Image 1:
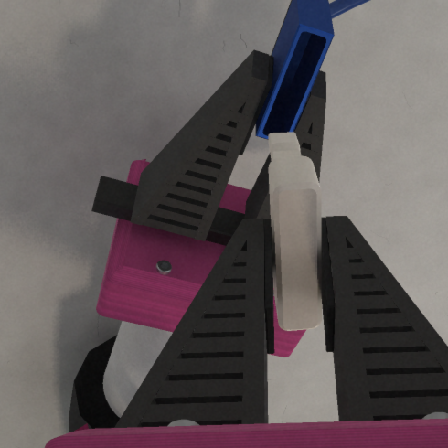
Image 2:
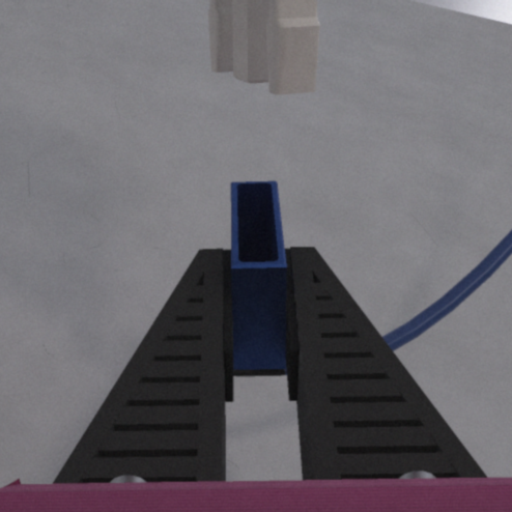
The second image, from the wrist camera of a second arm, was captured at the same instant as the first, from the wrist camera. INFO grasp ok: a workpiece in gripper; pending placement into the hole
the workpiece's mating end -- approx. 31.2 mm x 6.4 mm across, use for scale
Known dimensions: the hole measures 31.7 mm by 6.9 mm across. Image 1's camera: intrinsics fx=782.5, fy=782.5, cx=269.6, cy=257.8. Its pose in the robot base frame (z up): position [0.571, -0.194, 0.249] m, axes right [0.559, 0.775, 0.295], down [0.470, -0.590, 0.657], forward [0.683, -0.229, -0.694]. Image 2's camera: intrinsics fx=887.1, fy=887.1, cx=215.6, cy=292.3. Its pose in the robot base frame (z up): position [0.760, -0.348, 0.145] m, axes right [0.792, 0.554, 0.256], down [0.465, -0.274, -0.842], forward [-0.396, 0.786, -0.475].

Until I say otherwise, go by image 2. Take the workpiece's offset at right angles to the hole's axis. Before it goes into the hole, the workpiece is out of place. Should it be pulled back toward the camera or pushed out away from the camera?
Pushed out
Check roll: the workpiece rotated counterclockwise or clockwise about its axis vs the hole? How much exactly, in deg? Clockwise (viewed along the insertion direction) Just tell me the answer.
21° counterclockwise
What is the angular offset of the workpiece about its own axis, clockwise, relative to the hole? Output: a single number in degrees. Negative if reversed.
-21
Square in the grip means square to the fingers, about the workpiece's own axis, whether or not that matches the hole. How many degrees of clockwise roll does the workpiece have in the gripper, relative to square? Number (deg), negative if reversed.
0
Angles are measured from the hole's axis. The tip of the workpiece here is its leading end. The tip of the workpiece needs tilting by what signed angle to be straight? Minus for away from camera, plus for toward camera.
-10°
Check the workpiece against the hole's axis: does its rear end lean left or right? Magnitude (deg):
0°
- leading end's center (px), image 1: [283, 187]
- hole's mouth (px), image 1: [293, 88]
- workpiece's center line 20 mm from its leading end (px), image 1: [291, 227]
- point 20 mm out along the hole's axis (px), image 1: [296, 128]
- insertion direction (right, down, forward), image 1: [-0.01, -0.65, 0.76]
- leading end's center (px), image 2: [259, 80]
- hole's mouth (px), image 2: [256, 219]
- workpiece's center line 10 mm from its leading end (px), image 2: [259, 14]
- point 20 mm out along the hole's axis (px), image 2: [255, 117]
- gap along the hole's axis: 30.1 mm
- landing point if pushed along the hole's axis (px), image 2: [260, 247]
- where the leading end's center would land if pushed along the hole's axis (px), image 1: [280, 122]
